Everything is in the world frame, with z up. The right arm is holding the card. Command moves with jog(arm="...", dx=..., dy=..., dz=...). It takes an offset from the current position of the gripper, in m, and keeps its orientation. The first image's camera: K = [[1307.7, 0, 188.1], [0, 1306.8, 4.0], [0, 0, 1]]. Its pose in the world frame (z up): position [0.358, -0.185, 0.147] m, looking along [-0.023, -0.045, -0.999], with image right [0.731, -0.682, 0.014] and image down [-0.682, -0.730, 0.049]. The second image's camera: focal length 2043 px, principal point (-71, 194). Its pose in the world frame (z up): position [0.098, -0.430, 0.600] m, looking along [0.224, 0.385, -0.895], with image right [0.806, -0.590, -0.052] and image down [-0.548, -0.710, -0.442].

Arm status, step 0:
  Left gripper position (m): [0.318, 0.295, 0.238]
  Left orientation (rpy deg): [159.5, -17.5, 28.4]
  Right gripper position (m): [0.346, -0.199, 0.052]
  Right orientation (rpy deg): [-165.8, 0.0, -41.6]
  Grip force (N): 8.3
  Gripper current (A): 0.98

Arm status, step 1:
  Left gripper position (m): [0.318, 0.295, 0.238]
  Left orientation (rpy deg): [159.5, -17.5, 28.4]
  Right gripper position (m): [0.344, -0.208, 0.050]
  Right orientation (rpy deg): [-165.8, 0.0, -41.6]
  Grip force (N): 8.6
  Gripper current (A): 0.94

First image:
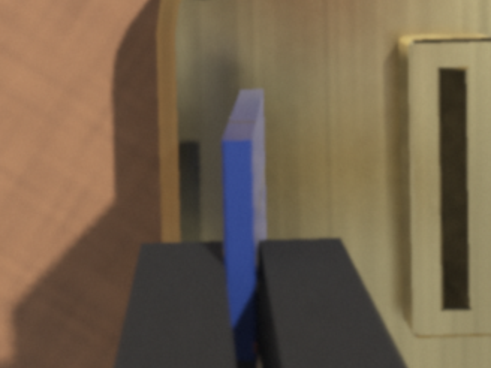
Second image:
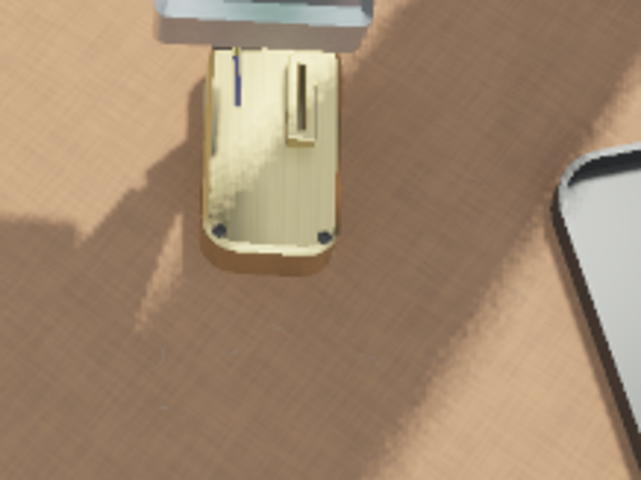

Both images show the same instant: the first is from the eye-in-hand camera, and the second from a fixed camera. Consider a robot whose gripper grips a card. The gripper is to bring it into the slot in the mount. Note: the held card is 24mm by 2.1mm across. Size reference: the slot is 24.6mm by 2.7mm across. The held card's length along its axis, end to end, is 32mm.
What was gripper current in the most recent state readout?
0.94 A
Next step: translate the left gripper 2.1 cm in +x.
jog(arm="left", dx=0.021, dy=0.000, dz=0.000)
